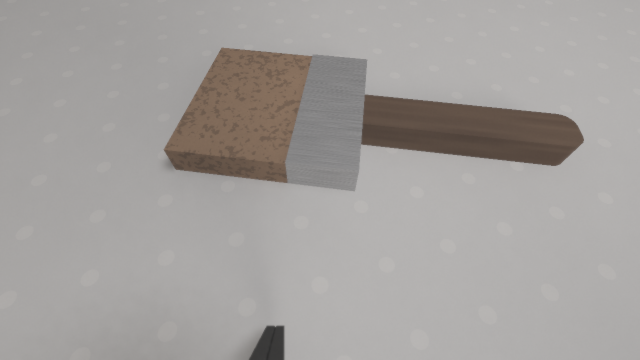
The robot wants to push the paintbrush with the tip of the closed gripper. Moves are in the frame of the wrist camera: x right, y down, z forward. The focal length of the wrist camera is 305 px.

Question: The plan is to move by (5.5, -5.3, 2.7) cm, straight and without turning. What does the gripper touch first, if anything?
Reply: Nothing

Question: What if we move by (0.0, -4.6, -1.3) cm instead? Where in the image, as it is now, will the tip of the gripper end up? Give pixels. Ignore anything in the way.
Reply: (267, 164)

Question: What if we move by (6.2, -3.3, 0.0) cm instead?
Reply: (509, 216)
